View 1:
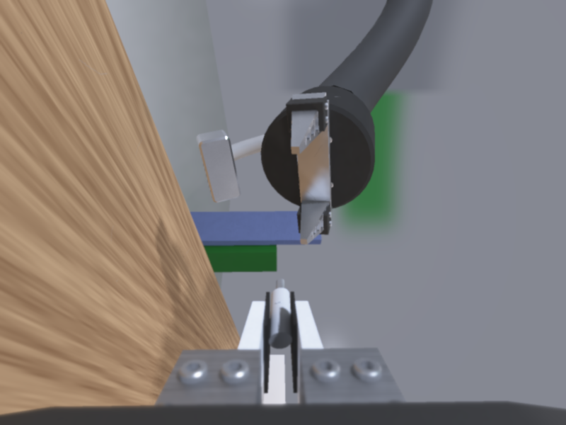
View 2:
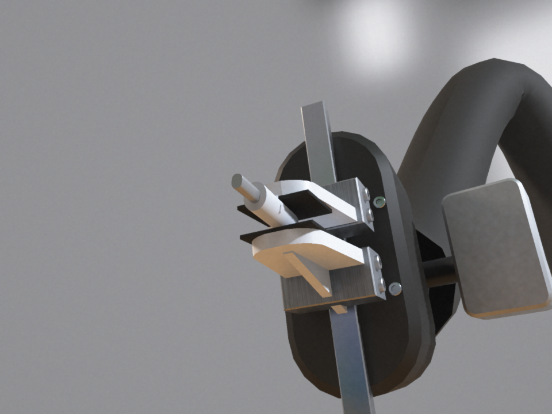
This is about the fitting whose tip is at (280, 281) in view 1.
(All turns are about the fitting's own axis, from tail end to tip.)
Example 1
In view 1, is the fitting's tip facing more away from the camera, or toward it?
away

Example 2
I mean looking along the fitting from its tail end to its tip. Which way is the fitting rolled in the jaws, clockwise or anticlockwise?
anticlockwise
